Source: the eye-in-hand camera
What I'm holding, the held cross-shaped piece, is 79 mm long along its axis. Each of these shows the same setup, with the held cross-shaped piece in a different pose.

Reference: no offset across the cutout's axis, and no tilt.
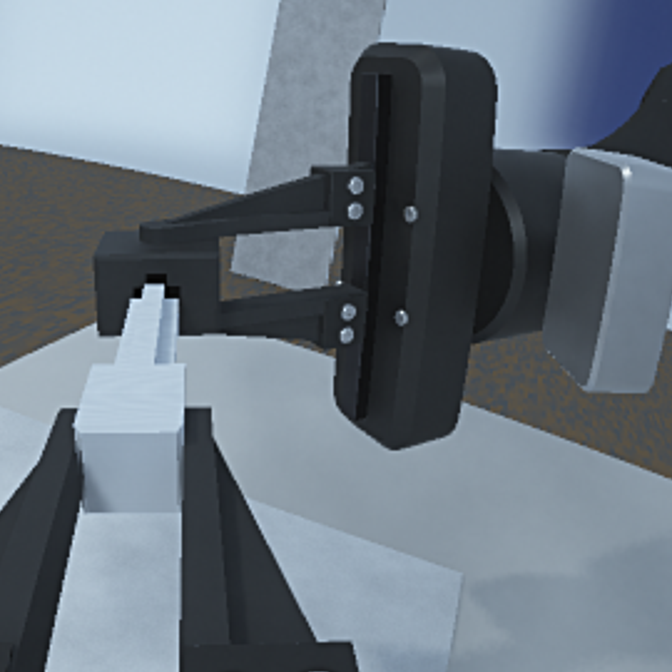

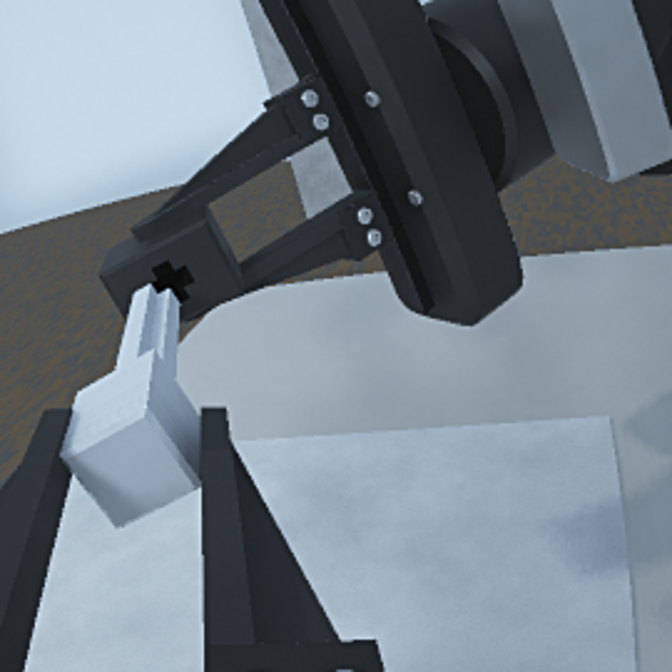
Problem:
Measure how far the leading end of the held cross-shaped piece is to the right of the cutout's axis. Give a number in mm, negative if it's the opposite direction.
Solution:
-3
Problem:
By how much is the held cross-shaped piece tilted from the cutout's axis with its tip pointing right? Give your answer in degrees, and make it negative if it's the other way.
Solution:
0
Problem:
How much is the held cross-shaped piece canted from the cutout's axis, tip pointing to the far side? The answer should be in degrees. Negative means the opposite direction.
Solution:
0
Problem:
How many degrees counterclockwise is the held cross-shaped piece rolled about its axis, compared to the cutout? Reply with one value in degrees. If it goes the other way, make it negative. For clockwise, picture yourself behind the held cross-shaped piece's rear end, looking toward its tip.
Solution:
3
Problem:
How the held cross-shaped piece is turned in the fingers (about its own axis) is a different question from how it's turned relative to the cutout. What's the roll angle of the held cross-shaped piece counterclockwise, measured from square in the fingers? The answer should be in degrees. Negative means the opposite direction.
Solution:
30
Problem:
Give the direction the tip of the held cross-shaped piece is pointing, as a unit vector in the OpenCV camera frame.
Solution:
[-0.01, -0.47, 0.88]

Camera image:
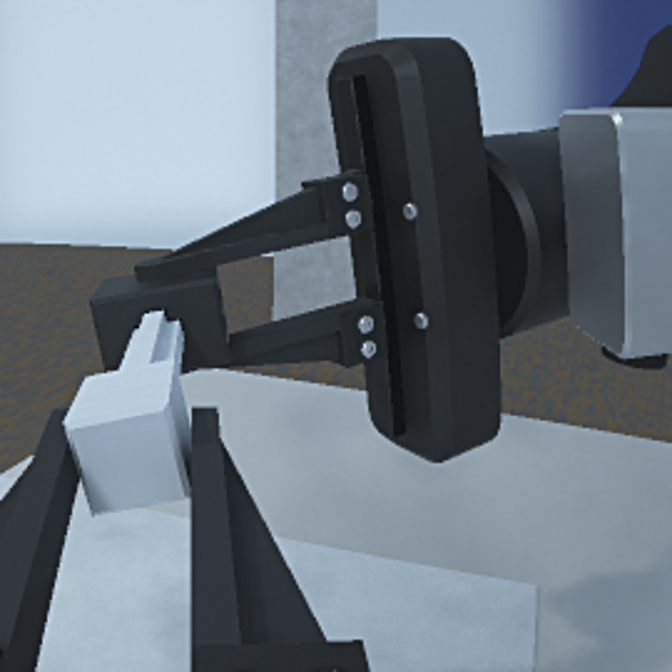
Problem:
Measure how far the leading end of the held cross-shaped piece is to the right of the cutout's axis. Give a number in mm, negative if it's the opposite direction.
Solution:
0
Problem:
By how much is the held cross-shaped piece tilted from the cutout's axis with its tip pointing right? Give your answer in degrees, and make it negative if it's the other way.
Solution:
0
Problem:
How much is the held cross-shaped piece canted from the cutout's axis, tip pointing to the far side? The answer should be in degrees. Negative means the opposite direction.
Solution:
1
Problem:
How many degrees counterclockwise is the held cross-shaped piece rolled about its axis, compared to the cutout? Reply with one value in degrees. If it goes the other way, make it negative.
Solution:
2
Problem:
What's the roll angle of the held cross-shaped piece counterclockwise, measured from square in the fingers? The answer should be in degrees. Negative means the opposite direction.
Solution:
12
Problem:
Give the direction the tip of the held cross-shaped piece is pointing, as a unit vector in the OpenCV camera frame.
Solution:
[0.00, -0.37, 0.93]

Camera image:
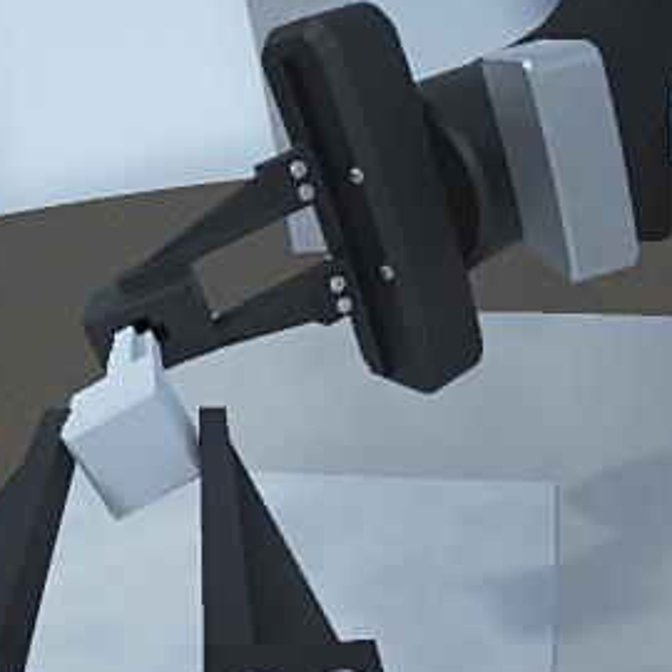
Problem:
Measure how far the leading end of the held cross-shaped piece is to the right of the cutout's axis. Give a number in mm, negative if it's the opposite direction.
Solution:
-3
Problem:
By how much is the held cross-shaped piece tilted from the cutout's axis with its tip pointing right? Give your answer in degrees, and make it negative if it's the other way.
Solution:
-2
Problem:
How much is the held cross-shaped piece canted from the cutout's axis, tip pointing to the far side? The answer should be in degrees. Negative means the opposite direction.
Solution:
11
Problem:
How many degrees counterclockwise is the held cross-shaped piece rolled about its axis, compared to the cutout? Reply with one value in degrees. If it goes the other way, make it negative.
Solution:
7
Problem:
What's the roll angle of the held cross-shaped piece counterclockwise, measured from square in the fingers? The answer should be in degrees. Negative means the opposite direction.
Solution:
28
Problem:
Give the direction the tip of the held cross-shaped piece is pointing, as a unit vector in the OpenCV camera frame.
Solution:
[-0.09, -0.31, 0.95]

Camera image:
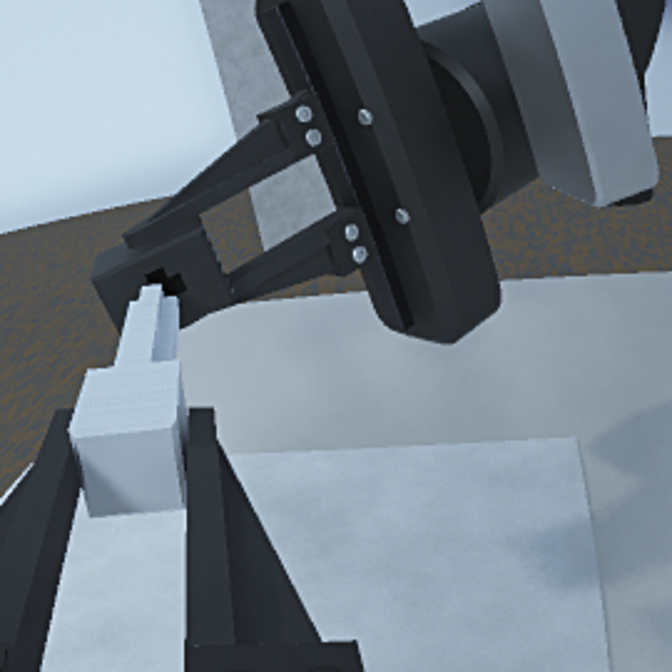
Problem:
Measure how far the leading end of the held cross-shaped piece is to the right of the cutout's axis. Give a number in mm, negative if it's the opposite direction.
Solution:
-2
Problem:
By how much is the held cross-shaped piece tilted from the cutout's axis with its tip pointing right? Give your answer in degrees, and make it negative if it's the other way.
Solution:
3
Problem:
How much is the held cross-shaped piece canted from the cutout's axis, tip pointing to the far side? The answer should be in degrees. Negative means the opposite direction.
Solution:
-1
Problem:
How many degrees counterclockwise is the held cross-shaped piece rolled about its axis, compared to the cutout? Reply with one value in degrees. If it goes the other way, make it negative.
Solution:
-18
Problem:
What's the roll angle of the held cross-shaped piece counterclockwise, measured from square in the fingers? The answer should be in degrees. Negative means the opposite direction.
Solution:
6
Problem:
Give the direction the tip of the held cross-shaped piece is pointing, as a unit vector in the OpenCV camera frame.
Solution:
[-0.01, -0.47, 0.88]

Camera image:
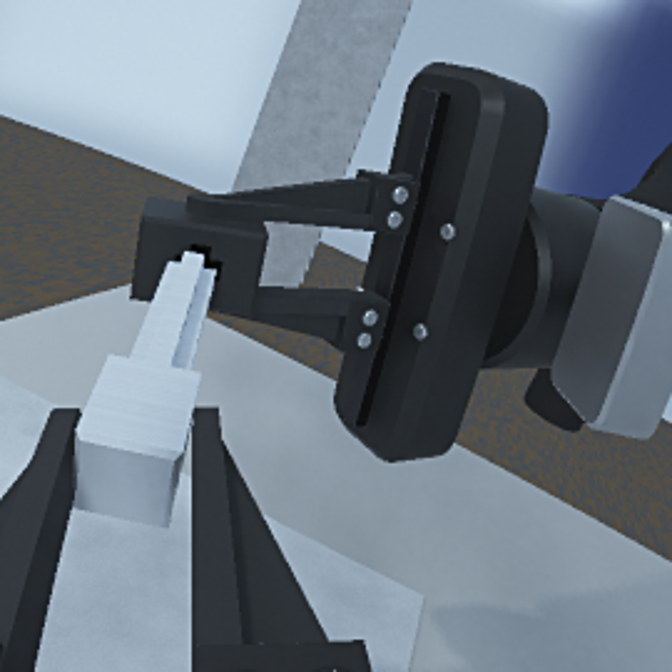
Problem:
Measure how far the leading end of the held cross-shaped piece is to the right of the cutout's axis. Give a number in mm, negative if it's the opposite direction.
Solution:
-2
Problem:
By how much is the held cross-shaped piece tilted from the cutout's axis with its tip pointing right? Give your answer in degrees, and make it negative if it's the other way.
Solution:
8
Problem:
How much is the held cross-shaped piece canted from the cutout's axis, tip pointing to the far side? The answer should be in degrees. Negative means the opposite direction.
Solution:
-8
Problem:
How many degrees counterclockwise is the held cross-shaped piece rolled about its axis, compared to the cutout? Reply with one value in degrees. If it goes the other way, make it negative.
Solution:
-1
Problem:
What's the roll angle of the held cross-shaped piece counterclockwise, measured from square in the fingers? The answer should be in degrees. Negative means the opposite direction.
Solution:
-10
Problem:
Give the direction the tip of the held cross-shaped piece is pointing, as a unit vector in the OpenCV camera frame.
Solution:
[0.12, -0.59, 0.80]

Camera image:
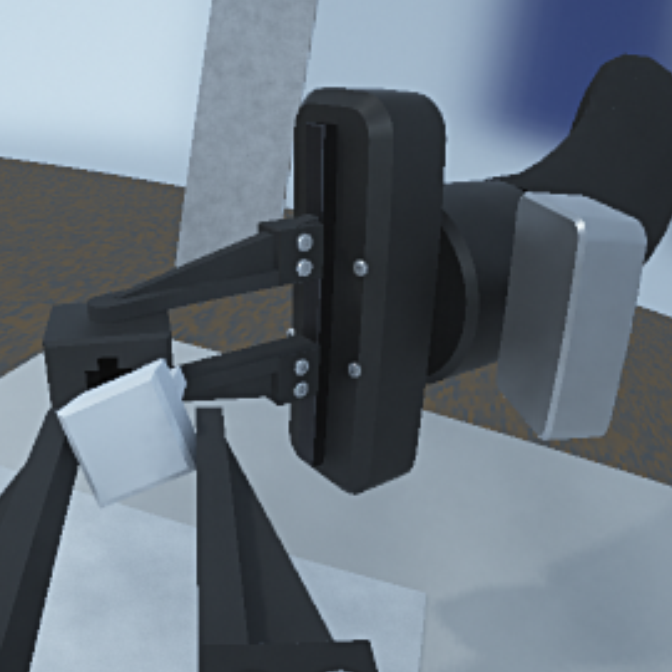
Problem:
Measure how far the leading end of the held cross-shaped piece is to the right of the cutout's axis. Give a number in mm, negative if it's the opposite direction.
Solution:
14
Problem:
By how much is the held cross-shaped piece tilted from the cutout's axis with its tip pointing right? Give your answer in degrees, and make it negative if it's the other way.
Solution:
6
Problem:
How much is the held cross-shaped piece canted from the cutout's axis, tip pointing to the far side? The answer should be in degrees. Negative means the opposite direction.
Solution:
19
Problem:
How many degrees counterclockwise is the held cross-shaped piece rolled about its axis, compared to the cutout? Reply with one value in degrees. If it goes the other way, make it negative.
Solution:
20
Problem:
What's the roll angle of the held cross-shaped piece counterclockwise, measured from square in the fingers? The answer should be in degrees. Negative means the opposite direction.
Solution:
22
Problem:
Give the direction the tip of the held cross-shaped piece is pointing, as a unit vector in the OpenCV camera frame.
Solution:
[0.01, -0.17, 0.99]

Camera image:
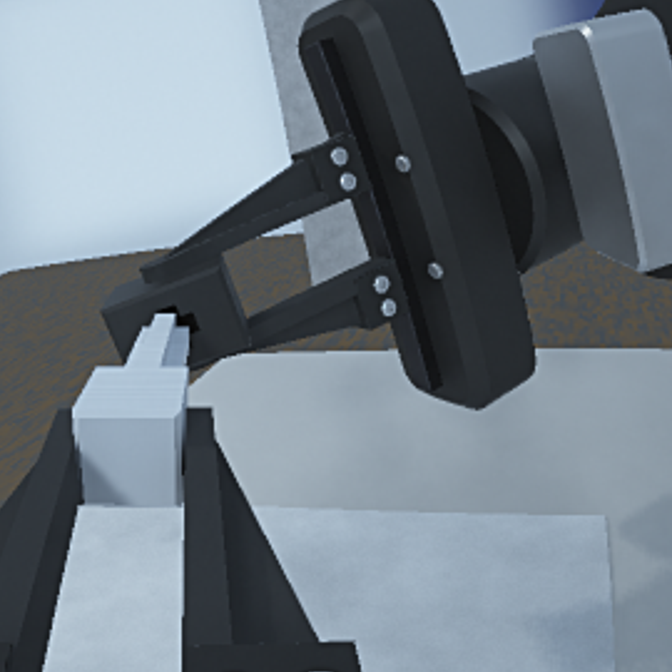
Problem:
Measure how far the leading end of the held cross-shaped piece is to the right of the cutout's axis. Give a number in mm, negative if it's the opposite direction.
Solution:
-2
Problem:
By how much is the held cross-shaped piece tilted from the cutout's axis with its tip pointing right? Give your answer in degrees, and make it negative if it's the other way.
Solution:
1
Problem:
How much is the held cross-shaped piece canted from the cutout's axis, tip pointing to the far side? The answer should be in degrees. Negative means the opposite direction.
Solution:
2
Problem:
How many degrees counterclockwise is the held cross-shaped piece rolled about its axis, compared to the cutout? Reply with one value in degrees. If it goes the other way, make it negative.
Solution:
-21
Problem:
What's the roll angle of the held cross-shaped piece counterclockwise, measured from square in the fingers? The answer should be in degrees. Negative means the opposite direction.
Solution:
0
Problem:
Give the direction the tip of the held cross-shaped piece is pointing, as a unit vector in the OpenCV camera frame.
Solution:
[0.02, -0.36, 0.93]
